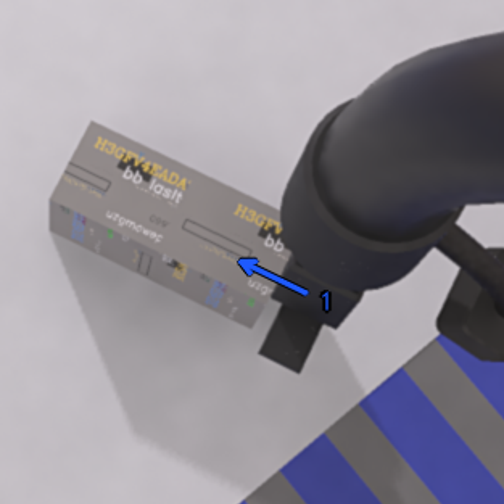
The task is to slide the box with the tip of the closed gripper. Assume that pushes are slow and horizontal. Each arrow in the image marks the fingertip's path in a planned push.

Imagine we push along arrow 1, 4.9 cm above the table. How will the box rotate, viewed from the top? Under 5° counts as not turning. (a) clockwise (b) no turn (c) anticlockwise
b
